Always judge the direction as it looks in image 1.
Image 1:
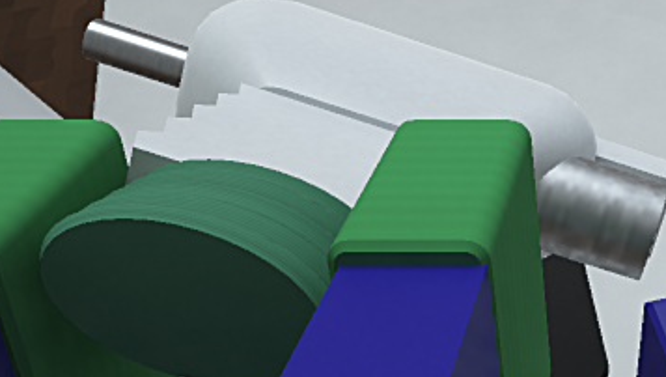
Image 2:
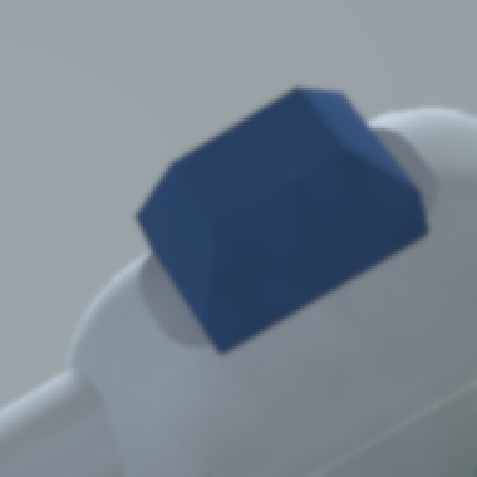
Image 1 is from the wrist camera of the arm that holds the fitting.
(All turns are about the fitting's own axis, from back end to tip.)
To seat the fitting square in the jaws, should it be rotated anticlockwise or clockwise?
anticlockwise
